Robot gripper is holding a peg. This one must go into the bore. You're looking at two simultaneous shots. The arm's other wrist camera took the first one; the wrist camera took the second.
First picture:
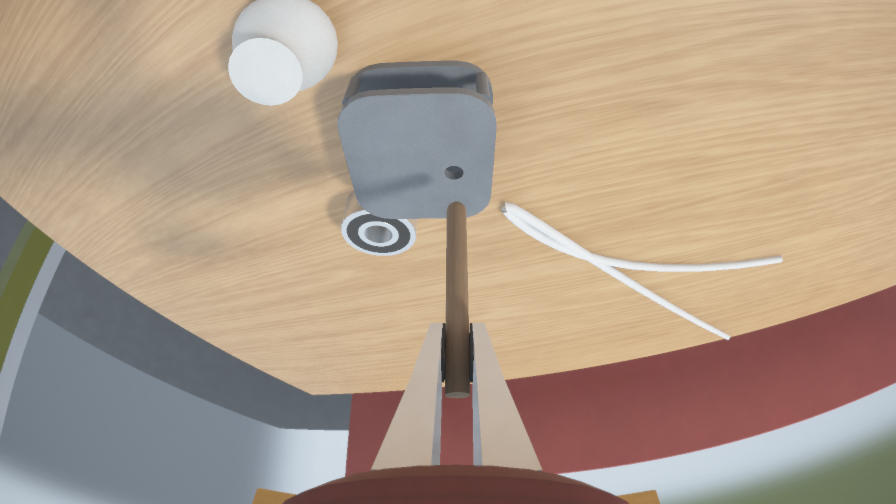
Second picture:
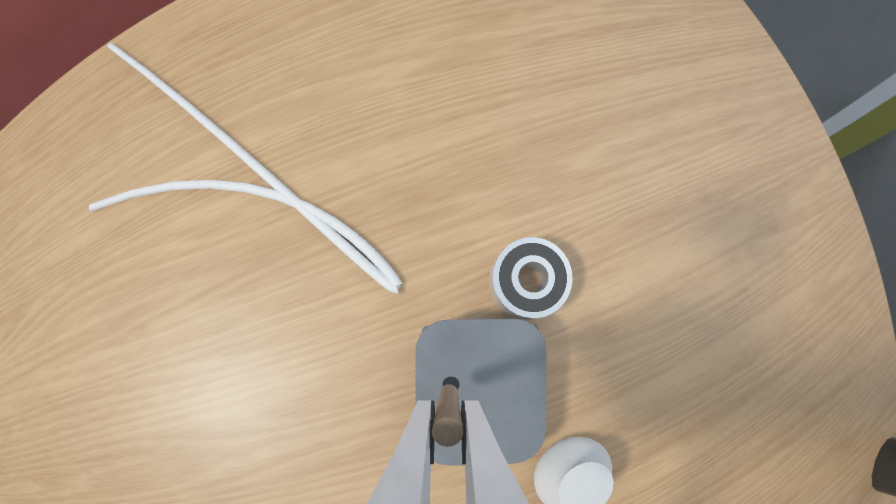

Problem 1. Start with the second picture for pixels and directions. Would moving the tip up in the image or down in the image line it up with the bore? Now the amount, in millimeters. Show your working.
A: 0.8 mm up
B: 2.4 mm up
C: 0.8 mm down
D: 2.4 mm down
Tip at (449,392), bore at (451,384)
Gap along the axis ≈ 19.2 mm
Pushed straight in, it lands at (448,386)
Its miss has a component of 1.7 px down in the image
Scale that way ≈ 2.01 px/mm
Offset = 1.7 / 2.01 = 0.8 mm
Answer: A

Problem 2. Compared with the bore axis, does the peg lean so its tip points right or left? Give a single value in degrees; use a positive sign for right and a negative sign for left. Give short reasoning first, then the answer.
Tip at (449,392)
50 mm back along its center line: (448,412)
If it were straight, that would be at (449,414)
The difference has a component of 1.1 px left
At about 3.13 px/mm, that's 1.1 / 3.13 = 0.4 mm
Its rear end leans asin(0.4 / 50) = 0° that way
Answer: 0
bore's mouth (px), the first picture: (453,172)
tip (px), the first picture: (456,203)
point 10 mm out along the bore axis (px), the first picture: (453,189)
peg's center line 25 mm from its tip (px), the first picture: (456,254)
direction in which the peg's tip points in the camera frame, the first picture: [0.01, -0.83, 0.56]
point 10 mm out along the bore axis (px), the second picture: (451,387)
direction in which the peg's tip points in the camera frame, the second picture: [0.01, 0.20, 0.98]
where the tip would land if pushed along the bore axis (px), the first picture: (456,171)

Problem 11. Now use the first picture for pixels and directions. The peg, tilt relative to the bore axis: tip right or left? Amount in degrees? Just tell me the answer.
0°
